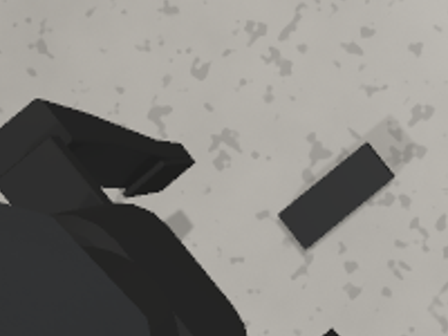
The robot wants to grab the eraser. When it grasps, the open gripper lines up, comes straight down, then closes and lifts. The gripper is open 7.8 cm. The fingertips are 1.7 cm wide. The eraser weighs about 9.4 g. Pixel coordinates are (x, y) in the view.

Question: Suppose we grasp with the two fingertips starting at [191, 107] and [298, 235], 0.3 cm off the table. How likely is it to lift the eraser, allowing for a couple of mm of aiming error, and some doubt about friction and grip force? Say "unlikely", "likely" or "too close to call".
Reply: unlikely
